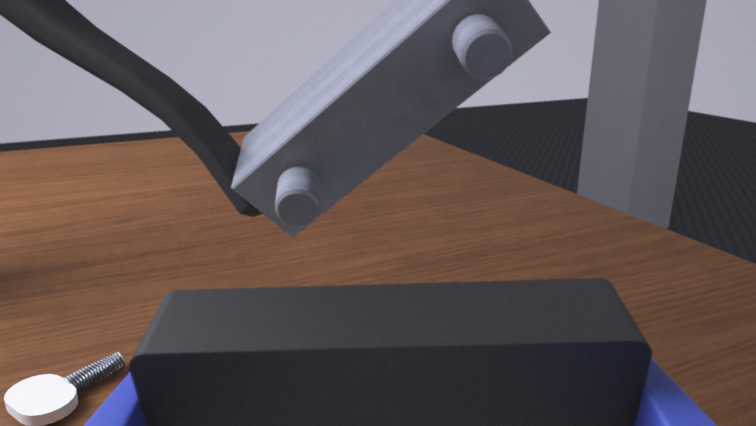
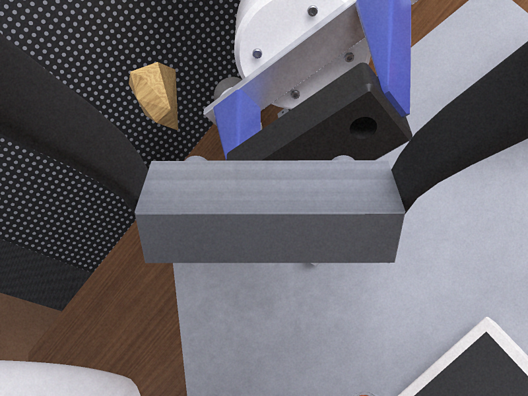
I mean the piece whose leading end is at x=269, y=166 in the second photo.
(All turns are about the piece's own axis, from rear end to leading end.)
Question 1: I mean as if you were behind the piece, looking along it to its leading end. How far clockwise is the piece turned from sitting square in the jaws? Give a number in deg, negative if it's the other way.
0
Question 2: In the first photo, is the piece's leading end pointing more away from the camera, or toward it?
toward
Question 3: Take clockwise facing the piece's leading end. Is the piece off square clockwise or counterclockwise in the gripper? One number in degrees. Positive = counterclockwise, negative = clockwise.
0
